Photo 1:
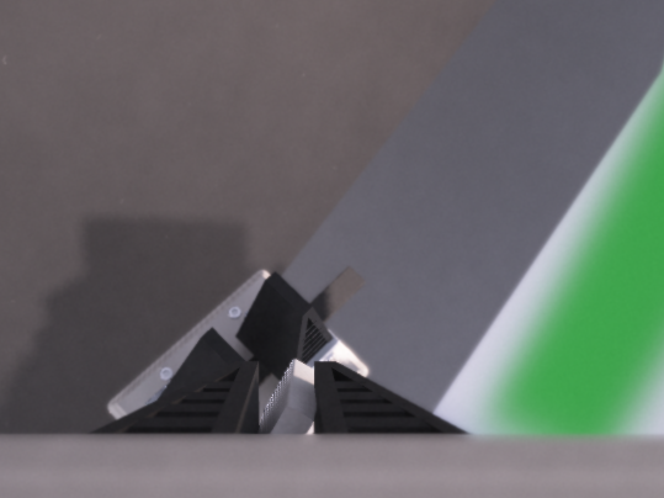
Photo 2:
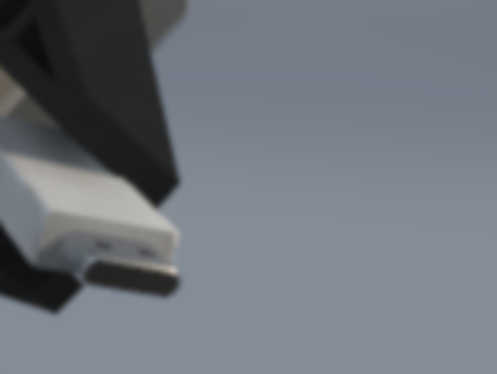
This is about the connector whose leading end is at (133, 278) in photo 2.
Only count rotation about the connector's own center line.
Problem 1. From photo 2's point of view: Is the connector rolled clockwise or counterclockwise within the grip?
counterclockwise
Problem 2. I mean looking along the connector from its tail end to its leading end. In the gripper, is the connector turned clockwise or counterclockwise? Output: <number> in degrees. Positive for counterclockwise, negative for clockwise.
-30
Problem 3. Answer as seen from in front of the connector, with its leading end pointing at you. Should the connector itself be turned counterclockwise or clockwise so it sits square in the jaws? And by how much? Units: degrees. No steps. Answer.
clockwise, 30 degrees
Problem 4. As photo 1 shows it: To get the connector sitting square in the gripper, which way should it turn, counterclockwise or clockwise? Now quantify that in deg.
counterclockwise, 30 degrees
